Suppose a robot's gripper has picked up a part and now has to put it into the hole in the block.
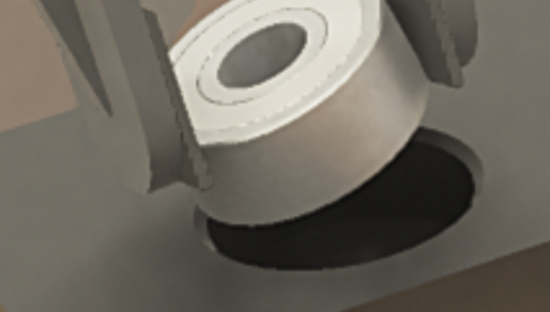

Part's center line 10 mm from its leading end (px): x=263, y=57
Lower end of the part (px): x=309, y=133
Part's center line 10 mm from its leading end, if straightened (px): x=292, y=43
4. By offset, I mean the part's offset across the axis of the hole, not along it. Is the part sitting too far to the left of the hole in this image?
Yes
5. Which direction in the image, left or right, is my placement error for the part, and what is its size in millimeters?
Left, 1.7 mm
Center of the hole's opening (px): x=338, y=194
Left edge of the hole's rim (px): x=204, y=219
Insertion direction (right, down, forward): [0.15, 0.87, 0.46]
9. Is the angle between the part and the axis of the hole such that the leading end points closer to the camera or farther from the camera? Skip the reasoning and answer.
Farther
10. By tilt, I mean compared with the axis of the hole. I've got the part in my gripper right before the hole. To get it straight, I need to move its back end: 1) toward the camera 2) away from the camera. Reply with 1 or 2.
2
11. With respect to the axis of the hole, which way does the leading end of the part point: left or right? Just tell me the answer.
Right
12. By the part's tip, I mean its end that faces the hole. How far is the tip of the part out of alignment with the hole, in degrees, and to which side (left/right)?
17 degrees, right
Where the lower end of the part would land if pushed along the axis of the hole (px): x=316, y=170
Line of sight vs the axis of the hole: 61°
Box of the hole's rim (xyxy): [204, 127, 473, 265]
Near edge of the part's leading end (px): x=325, y=204
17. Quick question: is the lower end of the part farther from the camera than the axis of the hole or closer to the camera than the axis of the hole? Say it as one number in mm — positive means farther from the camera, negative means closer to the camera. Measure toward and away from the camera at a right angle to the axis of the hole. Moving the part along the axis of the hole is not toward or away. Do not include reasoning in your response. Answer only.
5.6
